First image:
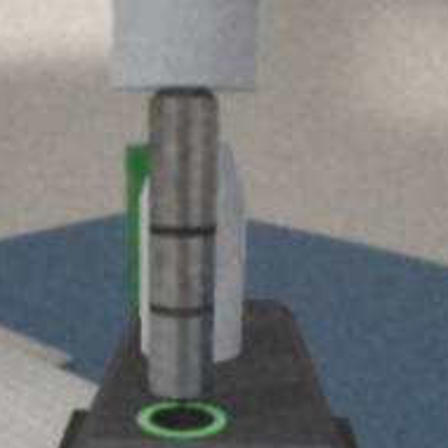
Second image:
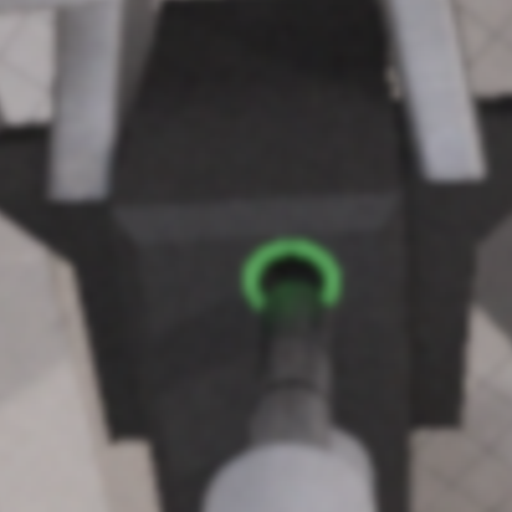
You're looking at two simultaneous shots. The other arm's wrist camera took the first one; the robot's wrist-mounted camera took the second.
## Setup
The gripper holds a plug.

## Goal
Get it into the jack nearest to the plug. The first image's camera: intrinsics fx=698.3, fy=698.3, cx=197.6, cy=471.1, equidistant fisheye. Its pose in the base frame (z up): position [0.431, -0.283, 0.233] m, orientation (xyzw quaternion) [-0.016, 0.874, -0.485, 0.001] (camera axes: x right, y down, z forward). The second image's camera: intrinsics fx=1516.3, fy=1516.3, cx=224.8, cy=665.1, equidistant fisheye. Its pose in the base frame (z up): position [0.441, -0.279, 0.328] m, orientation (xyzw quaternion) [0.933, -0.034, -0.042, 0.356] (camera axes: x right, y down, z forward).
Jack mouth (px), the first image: (181, 418)
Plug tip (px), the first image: (180, 395)
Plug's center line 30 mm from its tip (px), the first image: (184, 89)
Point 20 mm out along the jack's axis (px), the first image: (184, 216)
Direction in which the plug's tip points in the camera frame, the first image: [-0.02, 0.88, 0.47]
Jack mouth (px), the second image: (291, 282)
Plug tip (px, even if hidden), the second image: (295, 307)
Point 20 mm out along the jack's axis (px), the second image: (287, 408)
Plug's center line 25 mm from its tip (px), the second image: (290, 472)
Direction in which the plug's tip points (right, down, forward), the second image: [0.05, -0.71, 0.70]
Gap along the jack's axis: 1.8 mm
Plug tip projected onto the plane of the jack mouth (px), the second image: (295, 296)
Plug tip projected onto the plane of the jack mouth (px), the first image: (180, 412)
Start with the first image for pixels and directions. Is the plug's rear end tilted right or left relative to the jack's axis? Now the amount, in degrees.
0°
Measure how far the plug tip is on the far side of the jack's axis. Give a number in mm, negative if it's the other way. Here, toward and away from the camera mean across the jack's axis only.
1.7
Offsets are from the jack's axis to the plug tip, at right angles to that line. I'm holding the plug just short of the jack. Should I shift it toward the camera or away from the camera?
I should shift it toward the camera.
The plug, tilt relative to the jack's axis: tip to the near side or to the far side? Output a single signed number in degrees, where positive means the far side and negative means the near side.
1
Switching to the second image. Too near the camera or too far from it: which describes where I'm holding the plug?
Too far from it.
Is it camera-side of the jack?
No.
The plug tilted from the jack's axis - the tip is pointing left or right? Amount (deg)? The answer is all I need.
0°
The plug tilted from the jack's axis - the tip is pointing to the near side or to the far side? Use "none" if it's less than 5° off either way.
none
